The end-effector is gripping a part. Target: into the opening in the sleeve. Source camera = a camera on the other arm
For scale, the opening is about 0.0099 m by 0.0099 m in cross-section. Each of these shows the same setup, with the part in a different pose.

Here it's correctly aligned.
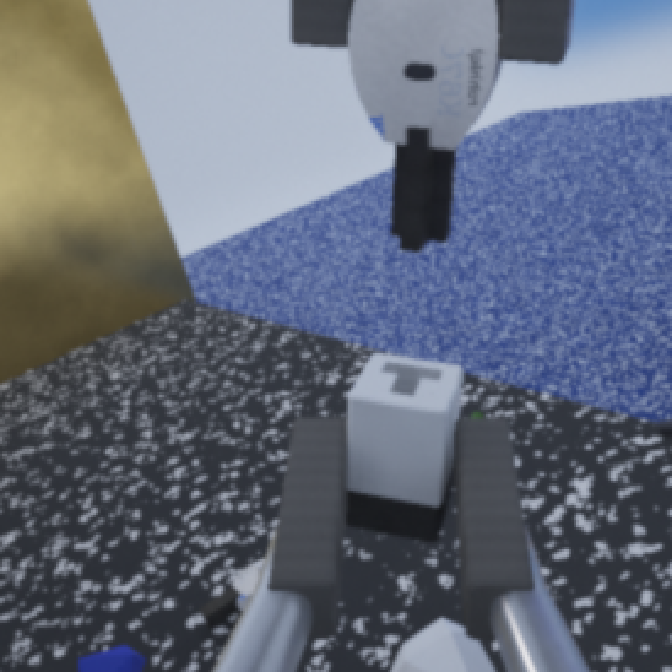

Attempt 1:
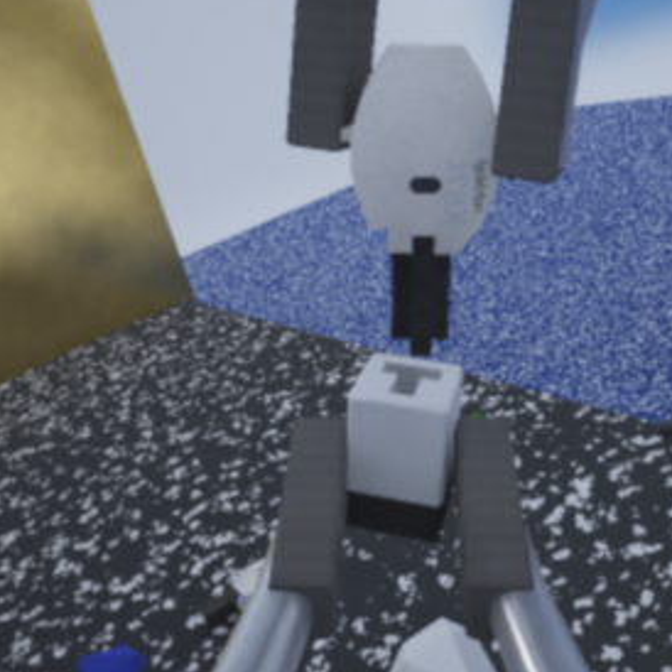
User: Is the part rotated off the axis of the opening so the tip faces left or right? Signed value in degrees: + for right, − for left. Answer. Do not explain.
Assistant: 2.2
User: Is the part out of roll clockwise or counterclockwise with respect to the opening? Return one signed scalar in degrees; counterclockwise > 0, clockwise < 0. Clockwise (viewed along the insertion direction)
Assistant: 13.6
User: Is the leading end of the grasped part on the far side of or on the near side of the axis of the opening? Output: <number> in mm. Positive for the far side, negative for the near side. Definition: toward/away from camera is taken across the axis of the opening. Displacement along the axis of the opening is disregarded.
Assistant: -3.4
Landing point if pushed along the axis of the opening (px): x=416, y=390
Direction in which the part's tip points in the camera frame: [-0.02, 0.96, 0.26]
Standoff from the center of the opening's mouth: 8.1 mm

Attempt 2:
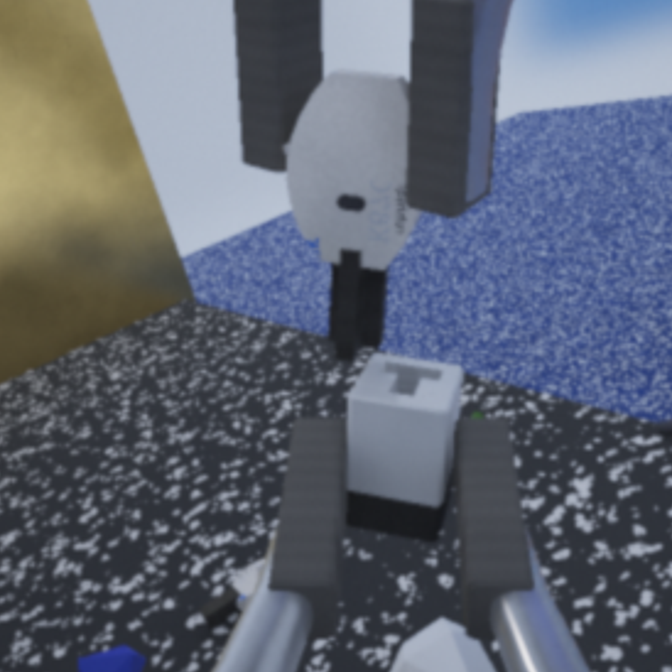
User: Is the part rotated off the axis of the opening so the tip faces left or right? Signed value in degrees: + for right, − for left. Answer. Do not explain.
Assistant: -1.0
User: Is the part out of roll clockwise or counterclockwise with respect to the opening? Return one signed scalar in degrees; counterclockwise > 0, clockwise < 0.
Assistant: 1.2
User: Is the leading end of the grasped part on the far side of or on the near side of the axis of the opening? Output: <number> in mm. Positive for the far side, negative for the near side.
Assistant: 4.6
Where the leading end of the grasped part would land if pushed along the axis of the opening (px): x=350, y=363
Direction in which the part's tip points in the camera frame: [-0.07, 0.96, 0.27]
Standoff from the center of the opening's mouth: 2.6 mm

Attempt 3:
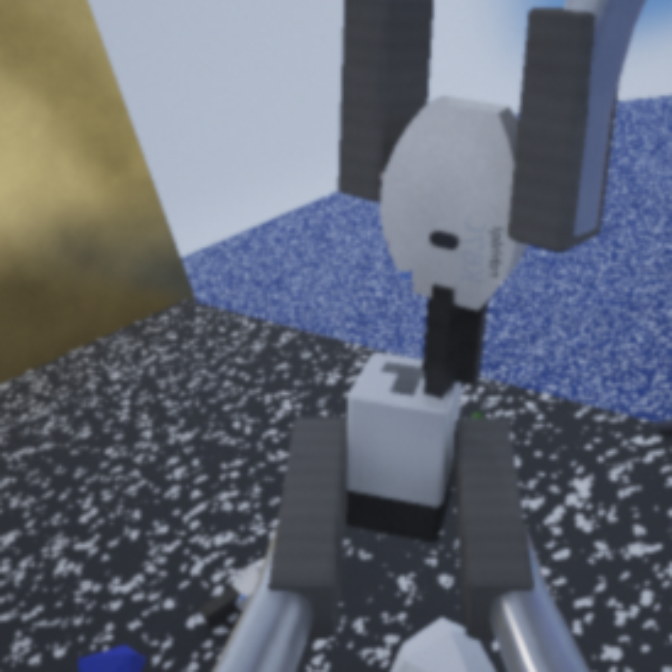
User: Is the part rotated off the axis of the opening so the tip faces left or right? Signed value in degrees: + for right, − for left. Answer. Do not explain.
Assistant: -0.8
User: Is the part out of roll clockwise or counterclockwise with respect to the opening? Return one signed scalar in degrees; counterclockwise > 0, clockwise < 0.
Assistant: -12.1
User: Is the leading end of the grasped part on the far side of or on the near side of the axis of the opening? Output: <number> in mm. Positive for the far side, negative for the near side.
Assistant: -1.2
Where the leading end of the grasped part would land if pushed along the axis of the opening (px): x=443, y=386
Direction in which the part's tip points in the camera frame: [-0.06, 0.94, 0.34]
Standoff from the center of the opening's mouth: 0.5 mm
